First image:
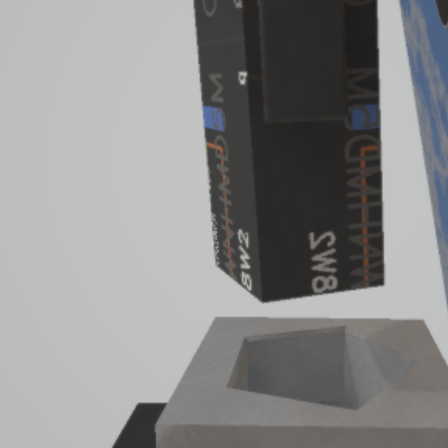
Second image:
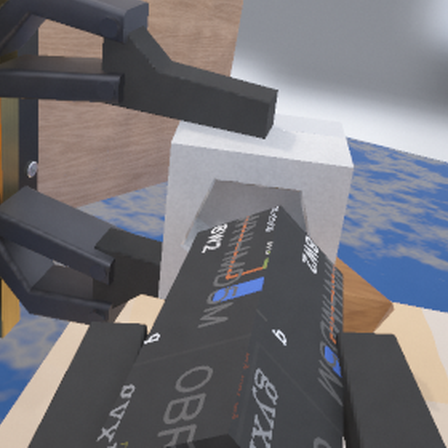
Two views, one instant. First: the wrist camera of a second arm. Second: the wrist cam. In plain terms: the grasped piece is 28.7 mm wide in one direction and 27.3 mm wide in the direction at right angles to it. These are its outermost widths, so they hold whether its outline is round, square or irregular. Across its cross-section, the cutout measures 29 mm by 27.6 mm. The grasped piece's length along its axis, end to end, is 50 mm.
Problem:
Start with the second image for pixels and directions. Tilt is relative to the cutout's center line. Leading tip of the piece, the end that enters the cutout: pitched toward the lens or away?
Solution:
Away

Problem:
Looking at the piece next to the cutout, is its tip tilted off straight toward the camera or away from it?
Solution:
Its tip is tilted off away from the camera.

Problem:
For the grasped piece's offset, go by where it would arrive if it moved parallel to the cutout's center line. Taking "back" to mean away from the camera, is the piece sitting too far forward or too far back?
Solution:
too far forward

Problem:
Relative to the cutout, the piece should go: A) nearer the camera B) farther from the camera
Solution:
B

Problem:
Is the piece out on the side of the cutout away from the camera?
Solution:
No

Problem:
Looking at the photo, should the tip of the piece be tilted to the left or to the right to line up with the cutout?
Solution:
To the left.

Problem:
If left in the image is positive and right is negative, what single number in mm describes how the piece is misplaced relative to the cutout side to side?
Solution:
-3 mm
